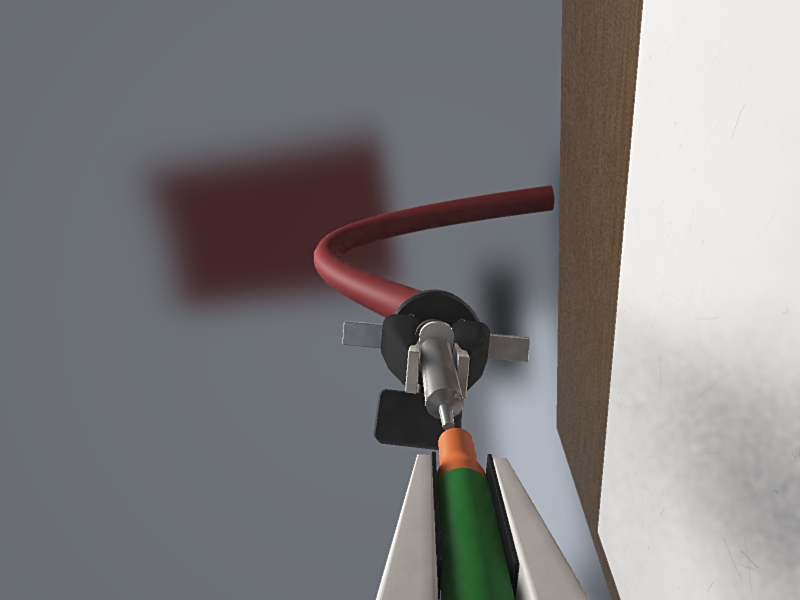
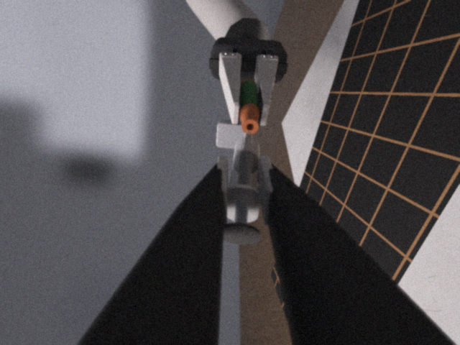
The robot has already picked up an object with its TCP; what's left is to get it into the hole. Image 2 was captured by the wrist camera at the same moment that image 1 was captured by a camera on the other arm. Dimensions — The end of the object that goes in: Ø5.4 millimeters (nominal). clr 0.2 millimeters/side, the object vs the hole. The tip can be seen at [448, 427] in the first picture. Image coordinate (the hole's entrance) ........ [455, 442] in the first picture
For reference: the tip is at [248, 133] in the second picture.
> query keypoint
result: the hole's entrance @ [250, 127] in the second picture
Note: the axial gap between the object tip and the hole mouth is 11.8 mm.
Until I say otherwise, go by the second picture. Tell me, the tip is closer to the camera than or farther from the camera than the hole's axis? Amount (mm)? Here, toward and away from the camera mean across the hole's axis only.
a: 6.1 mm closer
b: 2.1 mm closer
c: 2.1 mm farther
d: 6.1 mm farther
b

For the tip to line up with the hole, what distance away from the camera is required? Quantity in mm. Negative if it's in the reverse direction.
2.1

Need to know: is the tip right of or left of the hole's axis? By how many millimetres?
left, 1.3 mm

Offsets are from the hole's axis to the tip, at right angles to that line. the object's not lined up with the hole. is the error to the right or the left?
to the left

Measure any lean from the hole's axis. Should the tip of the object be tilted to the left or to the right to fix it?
The tip should be tilted to the left.

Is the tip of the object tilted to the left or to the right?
The tip is tilted to the right.

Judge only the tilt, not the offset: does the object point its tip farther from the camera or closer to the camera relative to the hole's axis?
closer

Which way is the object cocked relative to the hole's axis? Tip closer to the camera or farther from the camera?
closer
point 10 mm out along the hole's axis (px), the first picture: [453, 425]
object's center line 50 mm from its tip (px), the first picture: [436, 356]
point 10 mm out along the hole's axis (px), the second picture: [250, 134]
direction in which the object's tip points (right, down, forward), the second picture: [0.11, -0.74, 0.66]
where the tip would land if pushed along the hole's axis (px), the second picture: [248, 124]
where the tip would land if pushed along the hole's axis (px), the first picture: [451, 447]

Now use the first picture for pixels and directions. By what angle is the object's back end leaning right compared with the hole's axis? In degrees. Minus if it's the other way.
-2

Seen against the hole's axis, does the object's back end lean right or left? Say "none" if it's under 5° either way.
none
